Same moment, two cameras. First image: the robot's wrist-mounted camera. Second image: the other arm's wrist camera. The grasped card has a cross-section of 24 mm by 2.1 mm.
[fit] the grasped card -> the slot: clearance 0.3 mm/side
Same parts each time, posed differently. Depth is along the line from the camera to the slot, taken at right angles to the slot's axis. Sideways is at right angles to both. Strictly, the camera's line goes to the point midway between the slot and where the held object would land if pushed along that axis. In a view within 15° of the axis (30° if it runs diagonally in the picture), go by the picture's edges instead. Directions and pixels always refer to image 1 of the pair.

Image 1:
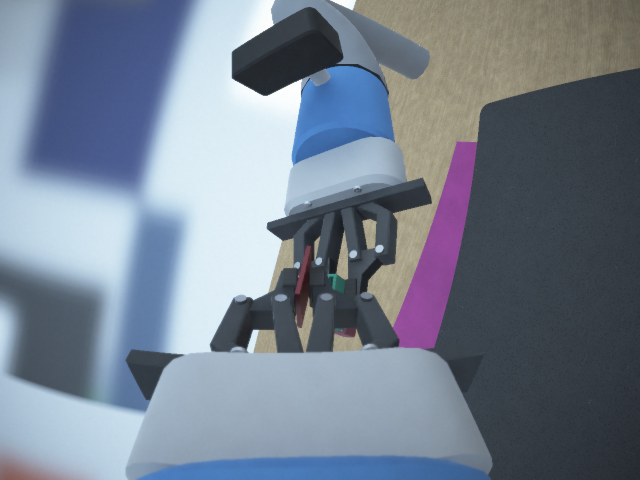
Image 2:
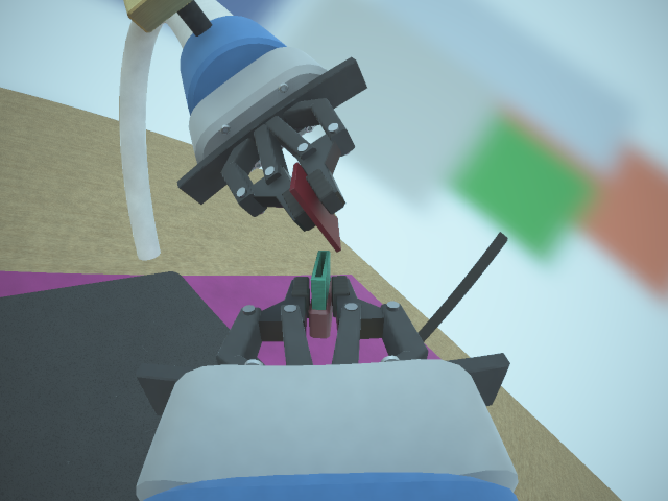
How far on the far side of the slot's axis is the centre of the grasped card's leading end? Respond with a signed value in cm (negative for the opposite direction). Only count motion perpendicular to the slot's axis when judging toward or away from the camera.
+0.4
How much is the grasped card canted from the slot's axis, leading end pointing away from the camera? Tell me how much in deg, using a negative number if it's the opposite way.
+23
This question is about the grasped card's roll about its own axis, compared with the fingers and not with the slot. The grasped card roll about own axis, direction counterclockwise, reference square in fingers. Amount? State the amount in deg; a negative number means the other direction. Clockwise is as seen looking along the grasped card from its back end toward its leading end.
-12
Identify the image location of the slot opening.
x=328, y=299
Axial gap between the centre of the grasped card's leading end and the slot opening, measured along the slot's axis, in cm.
1.1 cm

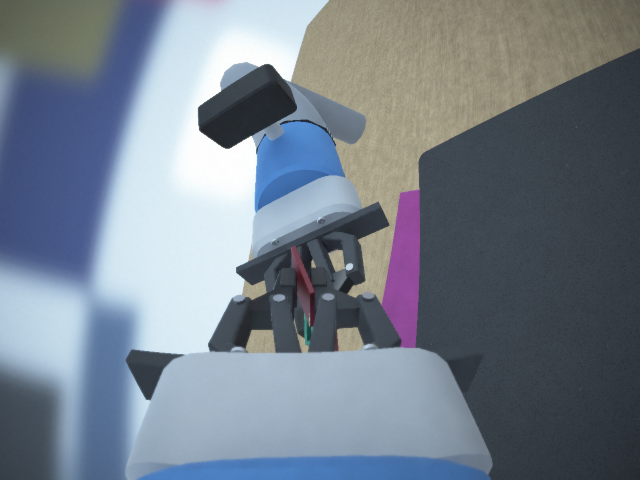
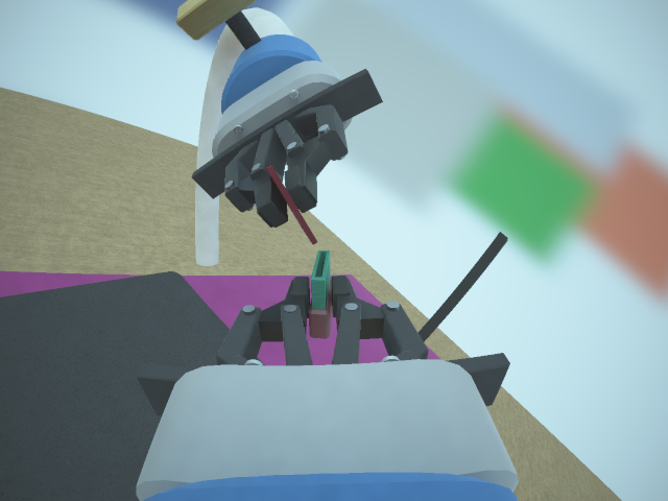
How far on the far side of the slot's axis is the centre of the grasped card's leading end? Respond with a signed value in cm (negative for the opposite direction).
-0.2
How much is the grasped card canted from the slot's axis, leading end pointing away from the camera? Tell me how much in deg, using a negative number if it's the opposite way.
+20
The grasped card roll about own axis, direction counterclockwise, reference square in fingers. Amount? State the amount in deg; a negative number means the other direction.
+18
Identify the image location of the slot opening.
x=308, y=318
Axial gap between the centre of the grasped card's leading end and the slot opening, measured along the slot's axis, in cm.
1.2 cm
